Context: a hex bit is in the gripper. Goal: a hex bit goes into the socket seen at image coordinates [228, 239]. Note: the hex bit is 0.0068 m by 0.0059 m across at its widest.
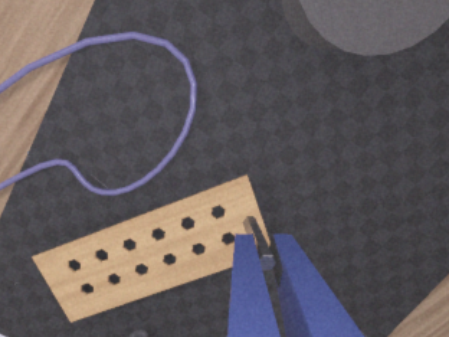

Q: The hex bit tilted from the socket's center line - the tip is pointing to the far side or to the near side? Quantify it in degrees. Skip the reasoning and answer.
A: 0.0°
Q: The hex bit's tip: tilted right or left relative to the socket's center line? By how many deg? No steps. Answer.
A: 0.0°
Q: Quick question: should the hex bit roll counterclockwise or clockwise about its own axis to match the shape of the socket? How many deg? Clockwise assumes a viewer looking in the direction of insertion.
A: Hard to tell from this view: probably between 15.0° counterclockwise and 43.0° counterclockwise. A closer look or another angle would help.
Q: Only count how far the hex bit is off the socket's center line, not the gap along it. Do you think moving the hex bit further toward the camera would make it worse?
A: Yes
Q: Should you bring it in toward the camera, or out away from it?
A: Out away from it
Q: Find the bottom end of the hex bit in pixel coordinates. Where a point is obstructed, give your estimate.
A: [250, 222]
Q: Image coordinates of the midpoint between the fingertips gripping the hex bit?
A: [261, 241]
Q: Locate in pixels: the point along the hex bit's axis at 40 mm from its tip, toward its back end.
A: [265, 259]
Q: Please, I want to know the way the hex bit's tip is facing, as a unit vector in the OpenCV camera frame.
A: [0.02, -0.37, 0.93]
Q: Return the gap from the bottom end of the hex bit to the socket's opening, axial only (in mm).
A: 21.6 mm
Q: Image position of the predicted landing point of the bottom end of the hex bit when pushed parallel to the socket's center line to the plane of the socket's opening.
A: [244, 208]
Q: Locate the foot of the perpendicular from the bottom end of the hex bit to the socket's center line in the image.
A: [232, 255]
